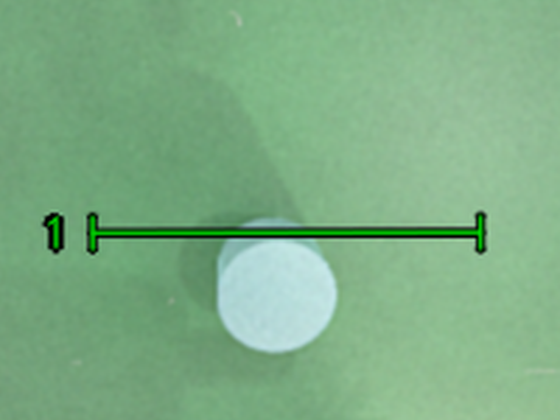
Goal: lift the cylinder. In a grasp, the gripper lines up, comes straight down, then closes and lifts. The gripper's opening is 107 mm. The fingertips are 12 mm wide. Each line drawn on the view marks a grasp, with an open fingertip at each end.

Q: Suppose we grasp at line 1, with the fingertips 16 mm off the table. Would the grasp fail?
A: Yes.
